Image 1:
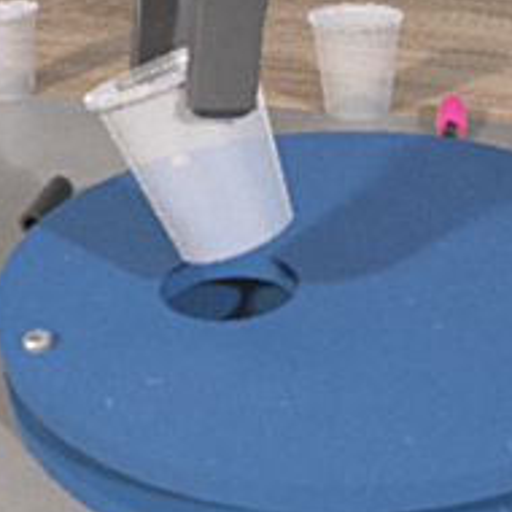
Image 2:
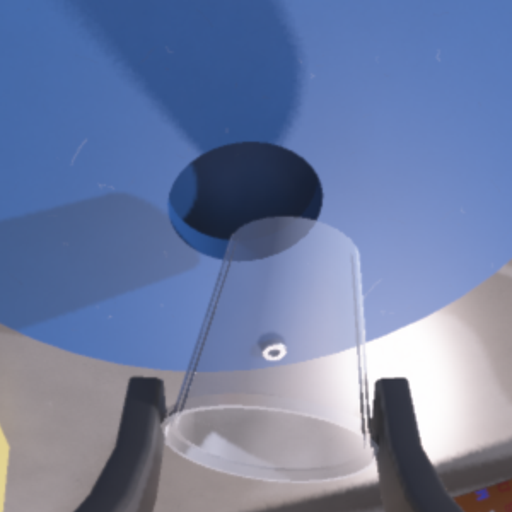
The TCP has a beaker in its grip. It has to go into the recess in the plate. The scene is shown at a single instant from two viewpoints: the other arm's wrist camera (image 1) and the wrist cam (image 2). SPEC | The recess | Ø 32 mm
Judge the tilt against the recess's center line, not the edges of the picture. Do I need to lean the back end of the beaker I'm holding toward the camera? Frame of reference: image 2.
Yes.
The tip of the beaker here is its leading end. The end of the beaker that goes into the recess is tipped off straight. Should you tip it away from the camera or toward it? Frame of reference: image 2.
away
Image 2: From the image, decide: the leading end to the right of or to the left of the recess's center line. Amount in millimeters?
right, 7 mm
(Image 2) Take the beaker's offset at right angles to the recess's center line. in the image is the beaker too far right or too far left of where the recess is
too far right
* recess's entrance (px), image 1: (229, 284)
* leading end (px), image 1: (237, 234)
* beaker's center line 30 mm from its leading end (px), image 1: (184, 106)
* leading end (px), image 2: (293, 254)
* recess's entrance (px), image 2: (245, 205)
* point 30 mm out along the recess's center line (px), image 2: (262, 312)
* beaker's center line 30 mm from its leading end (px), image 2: (275, 398)
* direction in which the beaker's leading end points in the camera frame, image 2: [0.12, -0.68, 0.72]
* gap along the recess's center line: 16 mm
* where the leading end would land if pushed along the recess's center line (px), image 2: (282, 202)
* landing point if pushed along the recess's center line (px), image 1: (241, 299)
